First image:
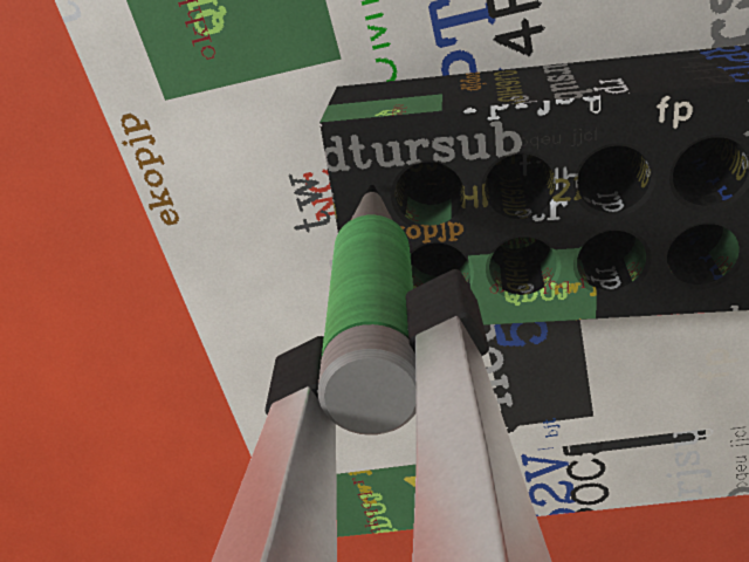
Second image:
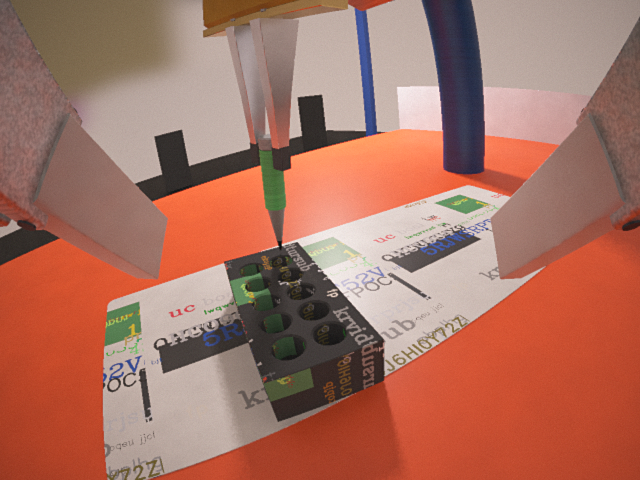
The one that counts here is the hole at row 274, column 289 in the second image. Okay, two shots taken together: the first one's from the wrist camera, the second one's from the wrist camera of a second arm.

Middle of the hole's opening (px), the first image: (520, 188)
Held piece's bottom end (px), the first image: (372, 187)
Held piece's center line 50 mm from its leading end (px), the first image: (371, 278)
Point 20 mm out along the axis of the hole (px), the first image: (526, 223)
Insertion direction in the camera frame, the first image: [0.09, -0.50, 0.86]
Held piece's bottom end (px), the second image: (280, 250)
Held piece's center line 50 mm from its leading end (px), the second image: (274, 189)
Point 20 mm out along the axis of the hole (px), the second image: (285, 248)
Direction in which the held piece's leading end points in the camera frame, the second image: [0.03, 0.87, 0.48]
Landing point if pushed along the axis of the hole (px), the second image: (281, 252)
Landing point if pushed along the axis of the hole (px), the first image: (372, 184)

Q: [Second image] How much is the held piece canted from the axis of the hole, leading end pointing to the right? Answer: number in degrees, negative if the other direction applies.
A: -3.2

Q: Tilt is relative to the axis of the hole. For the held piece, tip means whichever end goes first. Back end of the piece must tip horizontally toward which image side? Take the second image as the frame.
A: Left

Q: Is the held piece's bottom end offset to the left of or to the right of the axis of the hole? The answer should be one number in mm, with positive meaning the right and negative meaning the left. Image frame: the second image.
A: -3

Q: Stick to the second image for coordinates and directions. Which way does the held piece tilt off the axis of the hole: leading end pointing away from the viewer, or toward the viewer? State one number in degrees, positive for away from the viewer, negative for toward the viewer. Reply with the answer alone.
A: 5.0

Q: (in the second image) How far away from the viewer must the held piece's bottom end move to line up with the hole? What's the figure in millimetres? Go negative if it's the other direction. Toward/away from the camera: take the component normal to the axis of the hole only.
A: -37

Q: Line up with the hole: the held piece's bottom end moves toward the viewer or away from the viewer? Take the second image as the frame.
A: Toward
